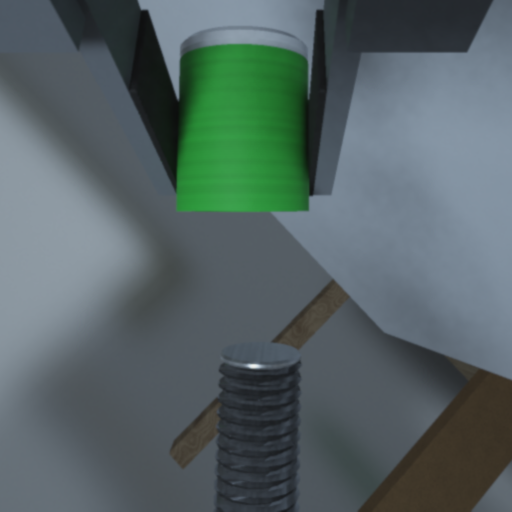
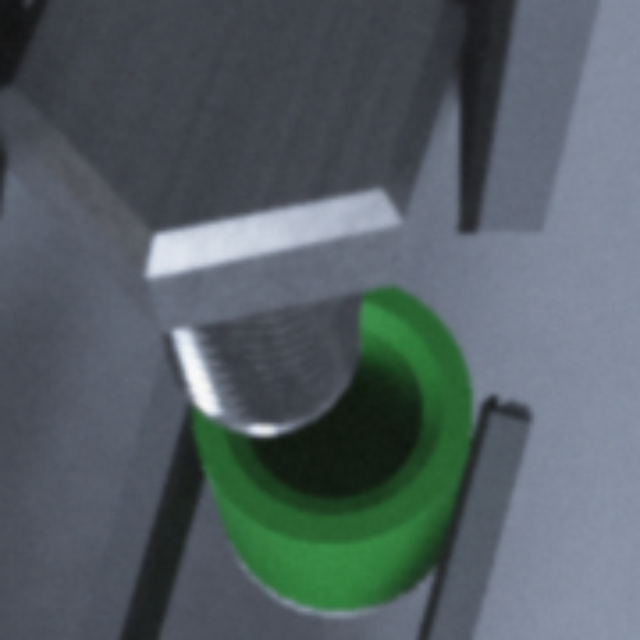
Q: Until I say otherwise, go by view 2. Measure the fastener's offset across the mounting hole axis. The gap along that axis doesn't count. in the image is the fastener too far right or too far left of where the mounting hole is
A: too far left

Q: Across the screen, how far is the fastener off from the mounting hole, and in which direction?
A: 5.3 mm to the left

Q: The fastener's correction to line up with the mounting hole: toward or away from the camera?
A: Away
